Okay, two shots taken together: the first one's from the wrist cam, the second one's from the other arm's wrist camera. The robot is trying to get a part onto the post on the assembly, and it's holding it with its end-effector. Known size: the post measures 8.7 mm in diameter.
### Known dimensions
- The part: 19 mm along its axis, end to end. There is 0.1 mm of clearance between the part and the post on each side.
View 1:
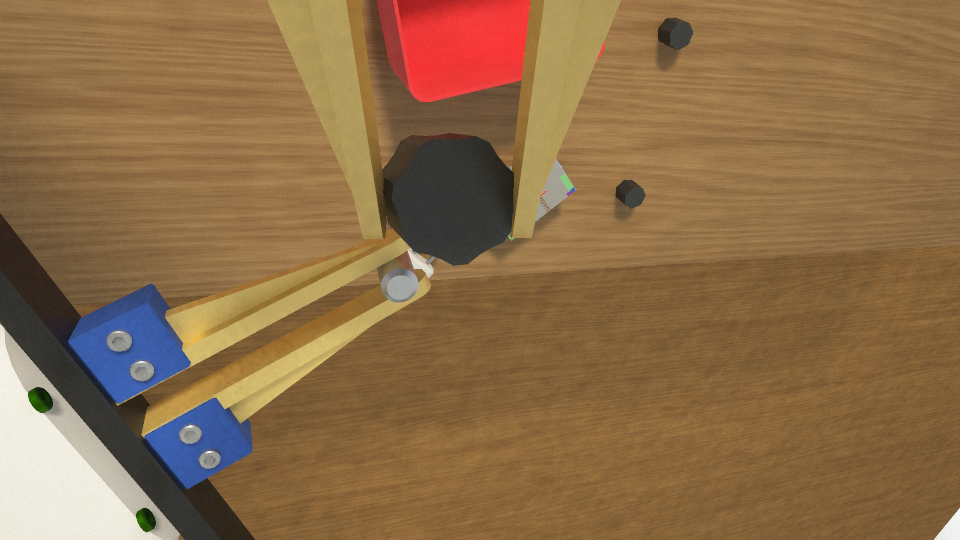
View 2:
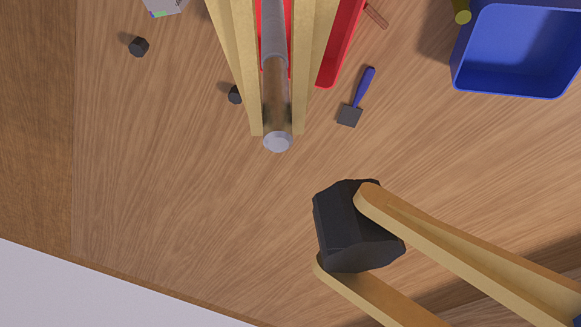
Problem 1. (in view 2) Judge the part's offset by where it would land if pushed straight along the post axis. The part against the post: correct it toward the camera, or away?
toward the camera
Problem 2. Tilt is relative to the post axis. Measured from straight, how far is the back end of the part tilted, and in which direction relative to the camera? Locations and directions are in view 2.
7.3°, away from the camera
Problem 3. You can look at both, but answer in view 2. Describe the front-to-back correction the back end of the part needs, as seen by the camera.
Leaning toward the camera
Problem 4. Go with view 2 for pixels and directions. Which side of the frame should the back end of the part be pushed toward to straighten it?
Left
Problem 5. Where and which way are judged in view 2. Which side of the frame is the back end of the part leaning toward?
Right
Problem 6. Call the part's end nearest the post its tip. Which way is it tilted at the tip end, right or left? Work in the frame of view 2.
left
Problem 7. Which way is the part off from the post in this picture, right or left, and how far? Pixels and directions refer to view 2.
Right, 18.3 mm
